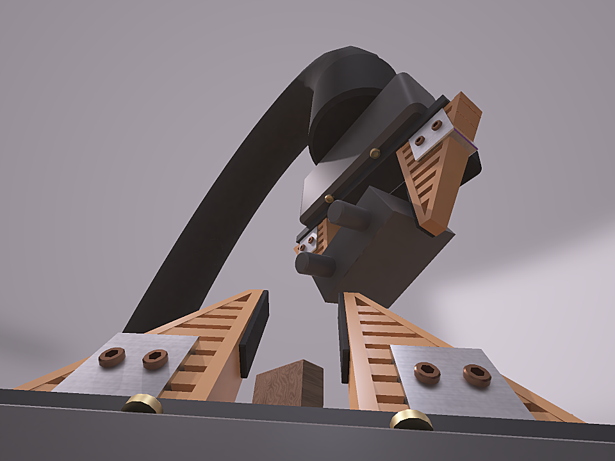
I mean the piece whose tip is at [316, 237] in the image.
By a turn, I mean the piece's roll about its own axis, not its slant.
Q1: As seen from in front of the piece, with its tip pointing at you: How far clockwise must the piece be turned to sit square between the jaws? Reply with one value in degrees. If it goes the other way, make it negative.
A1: 17.6
